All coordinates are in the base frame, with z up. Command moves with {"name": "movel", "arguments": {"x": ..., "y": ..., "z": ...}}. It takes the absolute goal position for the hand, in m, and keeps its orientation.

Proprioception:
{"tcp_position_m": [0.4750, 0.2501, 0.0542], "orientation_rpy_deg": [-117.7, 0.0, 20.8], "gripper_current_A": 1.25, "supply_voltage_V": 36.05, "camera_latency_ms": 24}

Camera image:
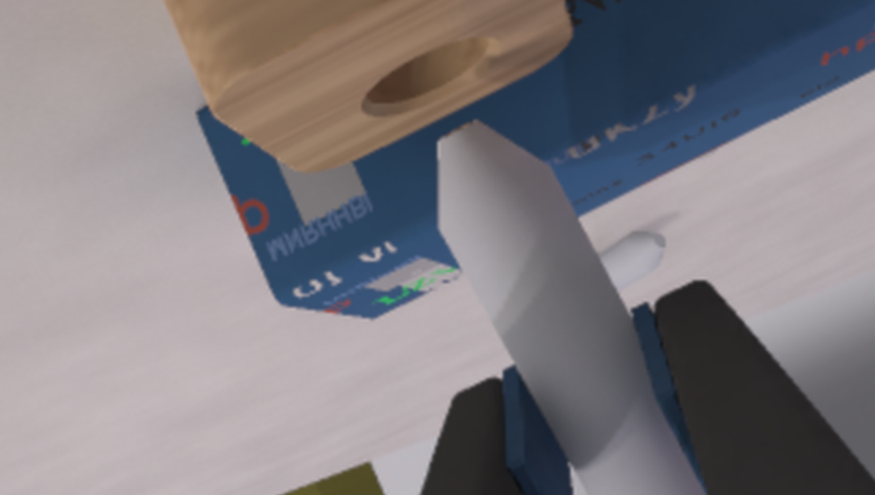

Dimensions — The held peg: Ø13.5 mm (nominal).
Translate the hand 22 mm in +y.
{"name": "movel", "arguments": {"x": 0.4750, "y": 0.2721, "z": 0.0542}}

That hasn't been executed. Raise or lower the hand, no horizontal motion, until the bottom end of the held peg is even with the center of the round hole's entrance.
{"name": "movel", "arguments": {"x": 0.4750, "y": 0.2501, "z": 0.0484}}
